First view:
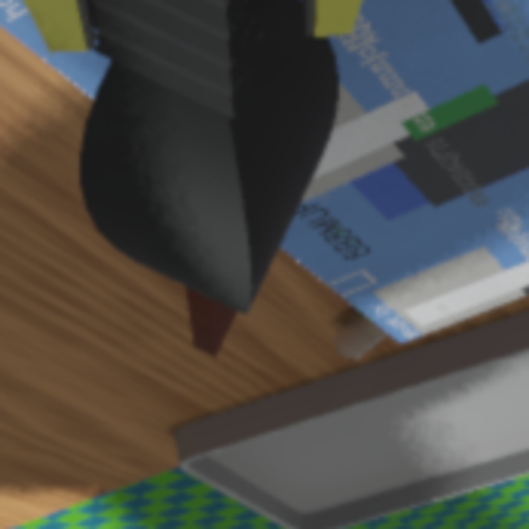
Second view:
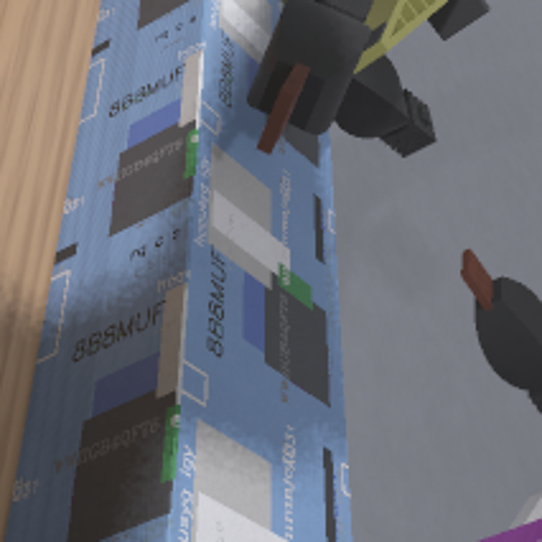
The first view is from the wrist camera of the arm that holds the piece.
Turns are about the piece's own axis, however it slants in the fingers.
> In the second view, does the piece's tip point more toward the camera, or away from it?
toward
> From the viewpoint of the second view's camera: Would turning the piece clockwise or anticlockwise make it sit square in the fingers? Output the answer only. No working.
clockwise
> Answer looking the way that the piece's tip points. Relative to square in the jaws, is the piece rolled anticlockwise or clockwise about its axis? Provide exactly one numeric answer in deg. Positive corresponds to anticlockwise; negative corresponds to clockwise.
-30.1
